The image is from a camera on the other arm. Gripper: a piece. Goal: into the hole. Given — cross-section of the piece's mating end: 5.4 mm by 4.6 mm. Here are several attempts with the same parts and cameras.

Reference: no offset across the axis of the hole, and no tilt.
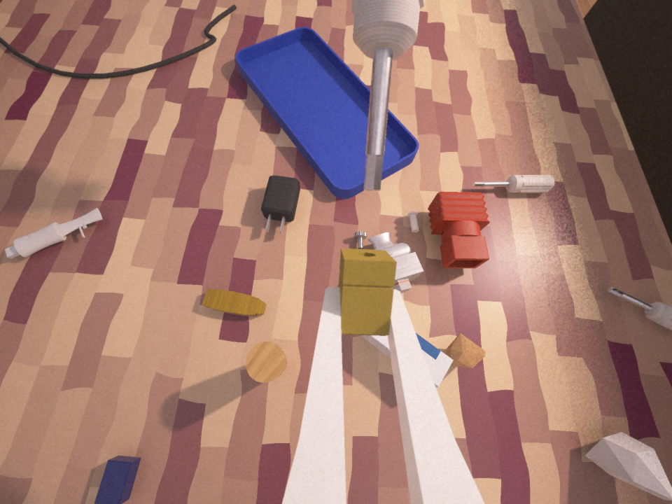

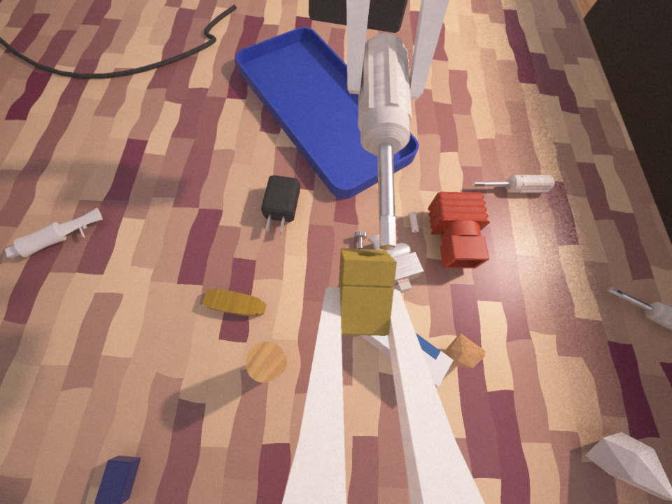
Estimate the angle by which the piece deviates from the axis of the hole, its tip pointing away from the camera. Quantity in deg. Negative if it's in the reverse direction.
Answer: -29
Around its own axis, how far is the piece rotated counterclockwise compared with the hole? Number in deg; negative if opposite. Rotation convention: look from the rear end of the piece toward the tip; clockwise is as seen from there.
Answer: -1
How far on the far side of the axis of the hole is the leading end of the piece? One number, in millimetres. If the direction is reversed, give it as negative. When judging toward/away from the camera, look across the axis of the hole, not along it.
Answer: 1.0
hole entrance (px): (366, 254)
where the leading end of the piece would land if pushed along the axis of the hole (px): (386, 255)
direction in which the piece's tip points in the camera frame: [-0.02, 0.96, -0.28]

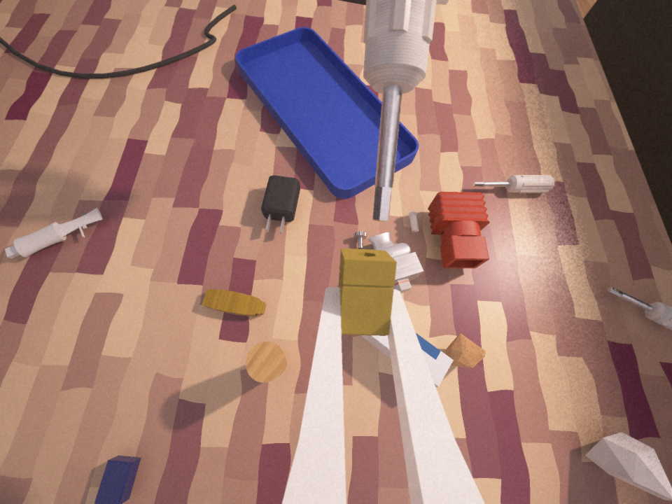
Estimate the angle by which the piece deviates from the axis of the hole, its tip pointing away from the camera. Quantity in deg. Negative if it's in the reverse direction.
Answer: 0
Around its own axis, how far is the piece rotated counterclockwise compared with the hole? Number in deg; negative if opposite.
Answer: -20
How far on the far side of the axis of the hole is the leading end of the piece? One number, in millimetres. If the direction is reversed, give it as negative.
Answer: 0.8
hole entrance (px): (366, 254)
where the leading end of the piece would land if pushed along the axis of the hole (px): (377, 254)
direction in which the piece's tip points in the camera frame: [-0.06, 0.97, 0.23]

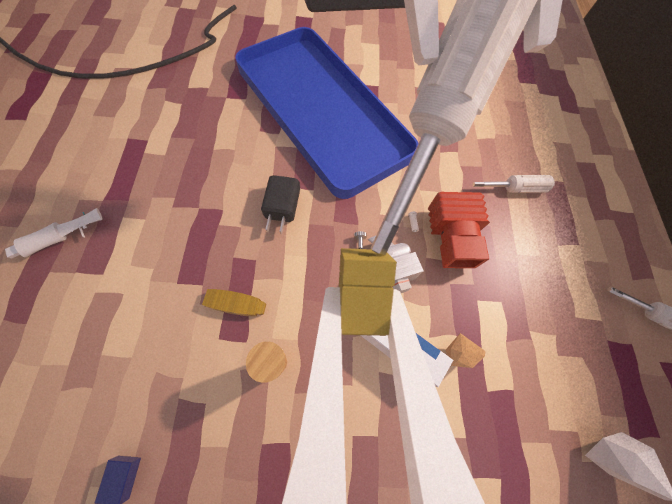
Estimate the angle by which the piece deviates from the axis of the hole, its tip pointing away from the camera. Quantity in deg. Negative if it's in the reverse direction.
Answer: -3
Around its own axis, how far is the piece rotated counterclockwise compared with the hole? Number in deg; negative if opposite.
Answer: 0
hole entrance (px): (366, 254)
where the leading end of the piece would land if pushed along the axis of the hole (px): (377, 255)
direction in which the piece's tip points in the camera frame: [-0.39, 0.90, 0.21]

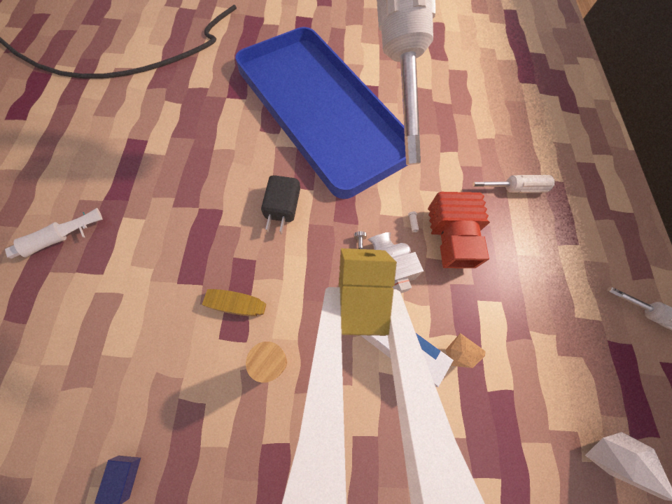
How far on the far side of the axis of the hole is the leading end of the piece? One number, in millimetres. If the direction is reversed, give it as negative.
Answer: 28.6
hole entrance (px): (366, 254)
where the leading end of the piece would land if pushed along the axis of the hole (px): (404, 242)
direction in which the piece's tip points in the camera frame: [0.11, 0.97, 0.22]

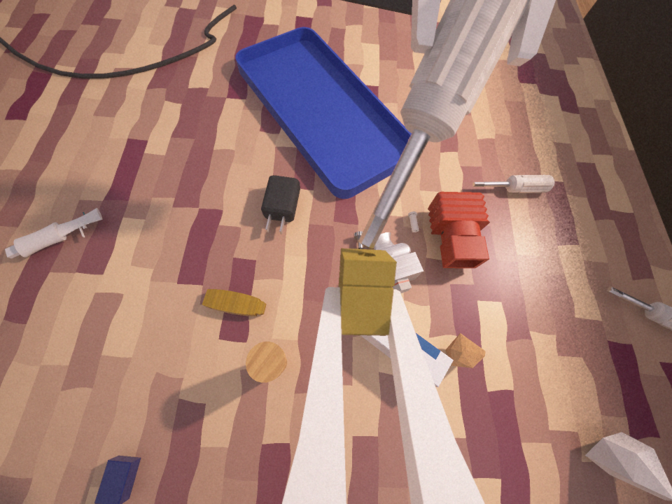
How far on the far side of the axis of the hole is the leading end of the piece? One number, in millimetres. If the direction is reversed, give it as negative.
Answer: 2.4
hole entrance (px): (366, 254)
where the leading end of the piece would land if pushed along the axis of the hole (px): (364, 252)
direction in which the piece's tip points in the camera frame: [-0.43, 0.88, 0.23]

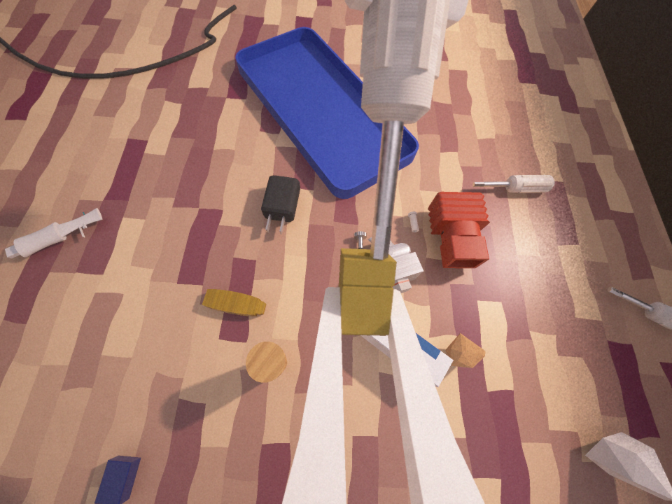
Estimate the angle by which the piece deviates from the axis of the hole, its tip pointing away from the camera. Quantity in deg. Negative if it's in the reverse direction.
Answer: 6
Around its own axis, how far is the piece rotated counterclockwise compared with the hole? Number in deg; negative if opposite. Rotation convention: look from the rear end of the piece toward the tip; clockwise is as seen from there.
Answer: 13
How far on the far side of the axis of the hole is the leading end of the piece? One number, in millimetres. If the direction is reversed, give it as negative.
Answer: -4.6
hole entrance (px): (366, 254)
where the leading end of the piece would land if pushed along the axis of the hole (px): (378, 258)
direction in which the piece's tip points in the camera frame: [-0.05, 0.94, 0.33]

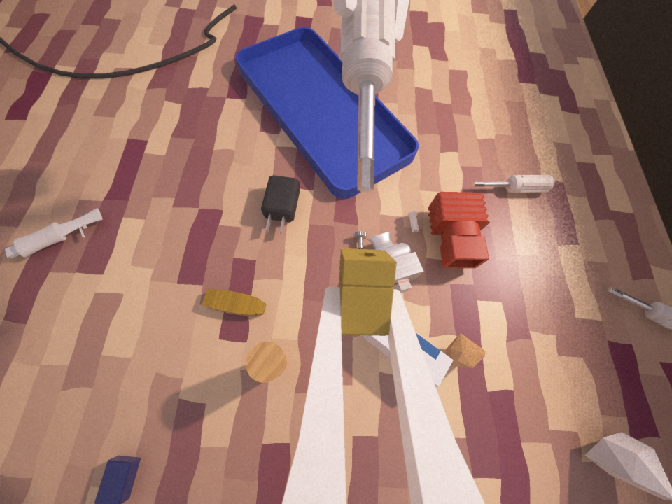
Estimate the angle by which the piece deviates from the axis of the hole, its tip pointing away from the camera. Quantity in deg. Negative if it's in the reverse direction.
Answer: -20
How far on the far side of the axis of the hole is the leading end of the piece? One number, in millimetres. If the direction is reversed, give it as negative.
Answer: 7.6
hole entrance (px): (366, 254)
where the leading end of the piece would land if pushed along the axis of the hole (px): (360, 249)
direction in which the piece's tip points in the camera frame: [-0.03, 0.99, -0.12]
